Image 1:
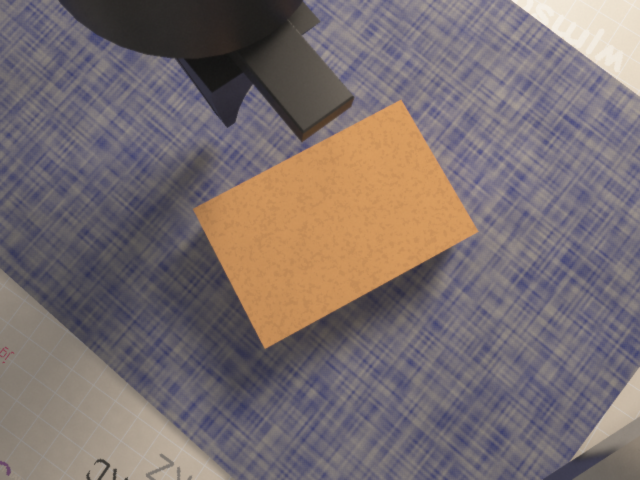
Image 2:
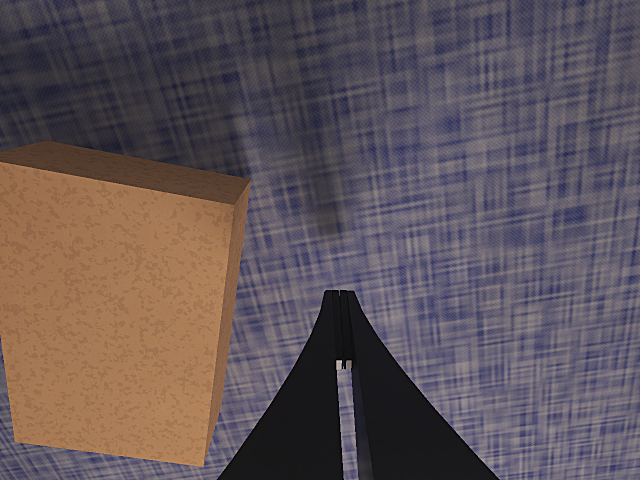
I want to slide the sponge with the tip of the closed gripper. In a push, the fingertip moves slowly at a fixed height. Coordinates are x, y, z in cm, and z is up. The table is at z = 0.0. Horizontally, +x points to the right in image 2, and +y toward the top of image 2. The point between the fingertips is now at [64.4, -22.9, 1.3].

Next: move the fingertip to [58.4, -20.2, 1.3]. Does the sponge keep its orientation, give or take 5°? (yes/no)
no
